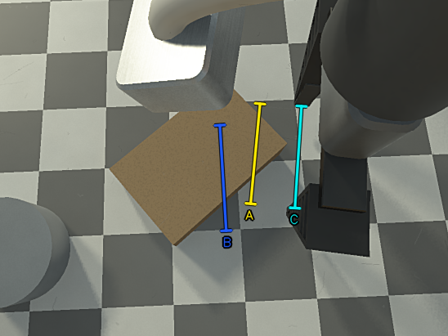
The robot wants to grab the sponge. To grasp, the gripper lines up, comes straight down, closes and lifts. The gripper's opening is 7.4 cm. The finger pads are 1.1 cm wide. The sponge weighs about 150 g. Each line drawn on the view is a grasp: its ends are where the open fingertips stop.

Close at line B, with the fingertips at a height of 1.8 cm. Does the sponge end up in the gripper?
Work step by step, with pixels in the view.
Open fingertips: (219, 125) and (226, 230)
Way in: a finger hits the sponge at (228, 119).
Answer: No.
